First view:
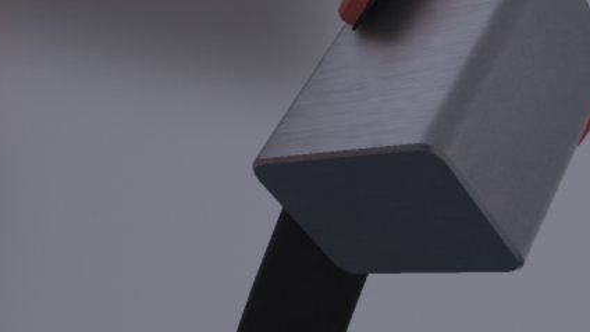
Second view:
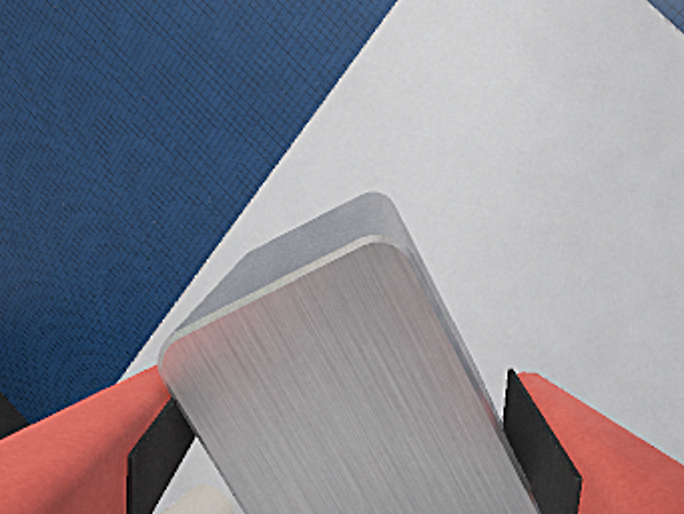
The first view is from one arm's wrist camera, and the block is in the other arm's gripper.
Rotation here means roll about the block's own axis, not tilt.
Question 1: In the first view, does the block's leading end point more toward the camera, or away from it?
Toward

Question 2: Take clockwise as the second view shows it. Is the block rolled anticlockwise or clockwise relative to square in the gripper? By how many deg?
Anticlockwise, 31°
